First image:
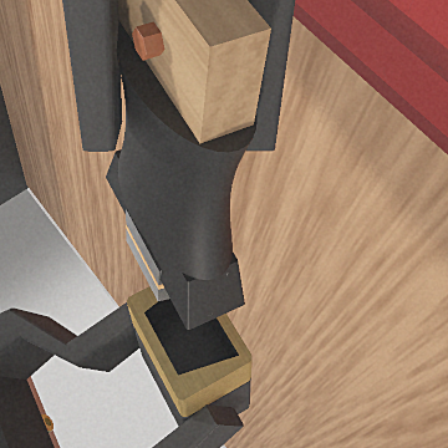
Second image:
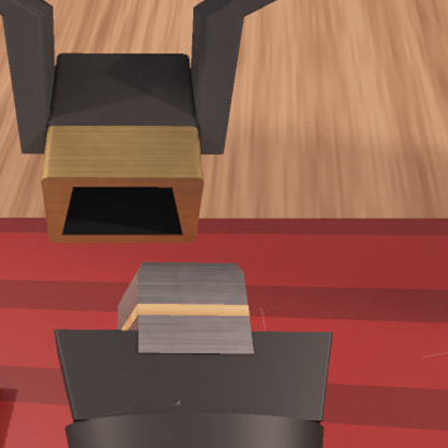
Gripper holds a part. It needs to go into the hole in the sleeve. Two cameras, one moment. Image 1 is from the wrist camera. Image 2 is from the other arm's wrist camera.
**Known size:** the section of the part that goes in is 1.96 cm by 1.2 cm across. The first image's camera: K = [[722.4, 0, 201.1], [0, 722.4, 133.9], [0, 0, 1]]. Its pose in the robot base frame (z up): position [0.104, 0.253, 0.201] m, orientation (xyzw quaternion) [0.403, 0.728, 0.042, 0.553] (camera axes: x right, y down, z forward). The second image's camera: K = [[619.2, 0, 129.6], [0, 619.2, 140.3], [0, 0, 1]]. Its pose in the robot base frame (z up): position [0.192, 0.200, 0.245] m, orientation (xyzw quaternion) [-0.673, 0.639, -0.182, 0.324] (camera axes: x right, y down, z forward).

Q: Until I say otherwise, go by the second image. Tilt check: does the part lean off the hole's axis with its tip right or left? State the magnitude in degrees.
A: 0 degrees

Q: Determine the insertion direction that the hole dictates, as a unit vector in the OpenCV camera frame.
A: [-0.01, -0.72, 0.70]

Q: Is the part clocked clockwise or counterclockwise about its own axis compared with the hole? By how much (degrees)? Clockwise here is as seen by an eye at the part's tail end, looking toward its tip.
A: clockwise, 2 degrees

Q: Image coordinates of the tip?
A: [185, 278]

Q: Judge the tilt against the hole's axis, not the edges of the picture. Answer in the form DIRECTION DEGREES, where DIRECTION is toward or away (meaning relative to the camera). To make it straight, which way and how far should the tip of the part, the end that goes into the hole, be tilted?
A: away 7

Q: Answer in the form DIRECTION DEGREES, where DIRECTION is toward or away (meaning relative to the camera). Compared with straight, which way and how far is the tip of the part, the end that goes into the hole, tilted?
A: toward 7

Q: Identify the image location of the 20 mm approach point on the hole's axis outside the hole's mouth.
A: [122, 329]

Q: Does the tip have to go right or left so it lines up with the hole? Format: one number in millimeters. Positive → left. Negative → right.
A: 9.2

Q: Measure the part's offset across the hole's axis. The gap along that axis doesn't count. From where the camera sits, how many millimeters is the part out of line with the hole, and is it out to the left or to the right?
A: 9.2 mm, to the right

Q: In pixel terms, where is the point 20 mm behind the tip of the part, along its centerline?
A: [194, 424]

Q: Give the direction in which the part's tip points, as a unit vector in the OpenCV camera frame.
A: [0.00, -0.79, 0.61]

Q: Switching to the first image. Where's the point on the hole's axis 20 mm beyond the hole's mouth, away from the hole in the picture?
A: [182, 284]

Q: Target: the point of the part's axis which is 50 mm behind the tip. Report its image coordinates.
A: [180, 86]

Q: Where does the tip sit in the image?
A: [169, 263]

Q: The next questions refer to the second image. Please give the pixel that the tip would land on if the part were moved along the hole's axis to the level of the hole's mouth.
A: [180, 218]

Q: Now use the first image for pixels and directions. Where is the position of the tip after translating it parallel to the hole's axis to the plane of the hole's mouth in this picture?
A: [173, 288]

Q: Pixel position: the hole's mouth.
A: [187, 328]

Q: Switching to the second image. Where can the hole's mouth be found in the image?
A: [122, 212]

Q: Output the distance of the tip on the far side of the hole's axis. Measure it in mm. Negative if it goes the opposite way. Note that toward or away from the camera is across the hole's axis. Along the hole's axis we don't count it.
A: 2.1

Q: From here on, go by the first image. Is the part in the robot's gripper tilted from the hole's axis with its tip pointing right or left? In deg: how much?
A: left, 6 degrees

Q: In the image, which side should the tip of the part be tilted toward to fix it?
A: Right
